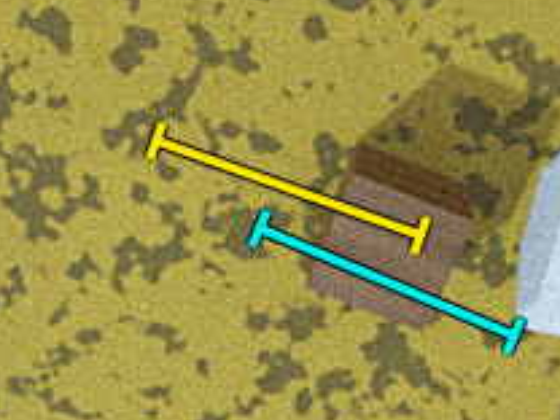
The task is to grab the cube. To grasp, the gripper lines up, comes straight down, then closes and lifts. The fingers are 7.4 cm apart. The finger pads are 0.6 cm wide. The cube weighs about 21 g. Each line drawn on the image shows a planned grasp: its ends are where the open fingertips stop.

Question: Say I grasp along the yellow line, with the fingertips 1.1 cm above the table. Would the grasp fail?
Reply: Yes.
